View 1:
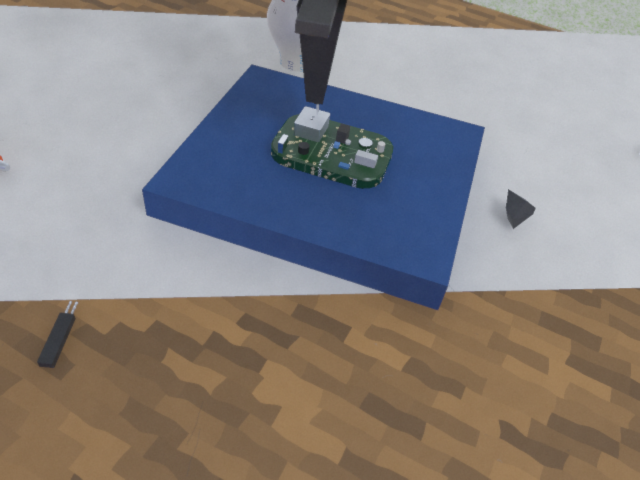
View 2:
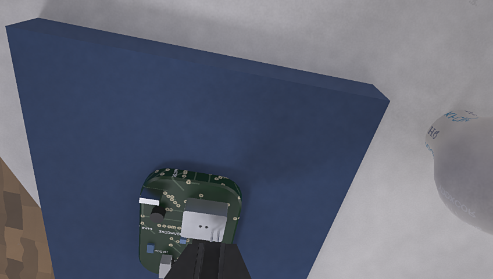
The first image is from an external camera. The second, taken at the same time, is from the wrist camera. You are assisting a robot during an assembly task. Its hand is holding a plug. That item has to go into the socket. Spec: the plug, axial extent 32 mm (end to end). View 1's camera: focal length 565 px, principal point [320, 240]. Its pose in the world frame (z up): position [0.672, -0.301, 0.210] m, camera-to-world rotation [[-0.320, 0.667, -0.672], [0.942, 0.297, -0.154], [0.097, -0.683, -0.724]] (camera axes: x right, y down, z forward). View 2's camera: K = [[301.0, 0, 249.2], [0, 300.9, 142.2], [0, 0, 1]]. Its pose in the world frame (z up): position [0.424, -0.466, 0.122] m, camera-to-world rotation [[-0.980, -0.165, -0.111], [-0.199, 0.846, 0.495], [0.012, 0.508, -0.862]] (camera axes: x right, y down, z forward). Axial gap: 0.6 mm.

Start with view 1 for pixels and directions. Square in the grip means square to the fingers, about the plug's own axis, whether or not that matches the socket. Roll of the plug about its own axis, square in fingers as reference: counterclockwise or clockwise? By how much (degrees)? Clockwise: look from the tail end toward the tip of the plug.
Unclear from this view: somewhere between 28 deg clockwise and 8 deg counterclockwise. I'd look again from closer, or from another side.
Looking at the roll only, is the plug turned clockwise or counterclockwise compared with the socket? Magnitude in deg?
Can't tell exactly from this view: somewhere between 14 deg clockwise and 22 deg counterclockwise. A closer look or another angle would help.
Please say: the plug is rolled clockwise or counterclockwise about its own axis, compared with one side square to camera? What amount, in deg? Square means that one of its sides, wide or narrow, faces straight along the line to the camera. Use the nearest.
Hard to tell from this view: somewhere between 62 deg clockwise and 0 deg. I'd look again from closer, or from another side.
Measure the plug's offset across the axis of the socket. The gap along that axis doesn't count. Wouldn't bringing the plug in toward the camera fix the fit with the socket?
Yes
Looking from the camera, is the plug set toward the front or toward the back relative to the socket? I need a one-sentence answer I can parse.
It is set toward the back.
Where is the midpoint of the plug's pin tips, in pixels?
[317, 112]
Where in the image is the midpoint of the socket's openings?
[312, 118]
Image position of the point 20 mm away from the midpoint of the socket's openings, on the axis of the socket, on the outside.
[315, 85]
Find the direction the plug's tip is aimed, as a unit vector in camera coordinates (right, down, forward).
[-0.04, 0.69, 0.72]
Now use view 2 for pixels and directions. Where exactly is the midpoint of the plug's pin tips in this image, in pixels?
[215, 231]
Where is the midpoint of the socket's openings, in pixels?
[203, 227]
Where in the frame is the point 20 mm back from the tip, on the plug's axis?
[210, 272]
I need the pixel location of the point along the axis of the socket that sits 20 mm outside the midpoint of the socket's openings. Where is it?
[196, 269]
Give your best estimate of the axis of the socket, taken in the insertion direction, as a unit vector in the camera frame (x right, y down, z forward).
[-0.01, -0.51, 0.86]
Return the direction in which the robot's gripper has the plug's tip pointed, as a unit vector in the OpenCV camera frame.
[-0.02, -0.46, 0.89]
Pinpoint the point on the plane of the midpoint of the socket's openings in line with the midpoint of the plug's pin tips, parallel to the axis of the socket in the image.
[215, 230]
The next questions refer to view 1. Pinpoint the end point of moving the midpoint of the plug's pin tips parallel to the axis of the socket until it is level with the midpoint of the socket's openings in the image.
[317, 113]
